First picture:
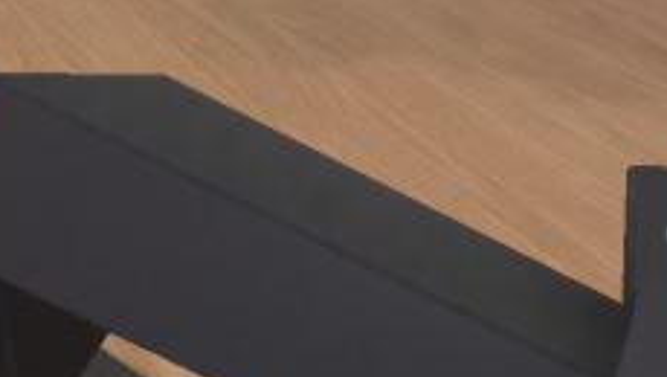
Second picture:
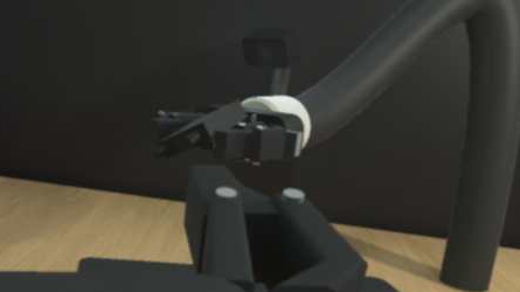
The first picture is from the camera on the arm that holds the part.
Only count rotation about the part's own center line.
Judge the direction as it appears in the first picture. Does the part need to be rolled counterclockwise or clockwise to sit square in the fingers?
Counterclockwise
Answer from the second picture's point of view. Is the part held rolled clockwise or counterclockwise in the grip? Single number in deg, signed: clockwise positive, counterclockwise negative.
-26
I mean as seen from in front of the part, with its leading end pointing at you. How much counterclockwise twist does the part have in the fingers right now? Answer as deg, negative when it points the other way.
26
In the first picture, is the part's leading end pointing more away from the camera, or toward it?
Away
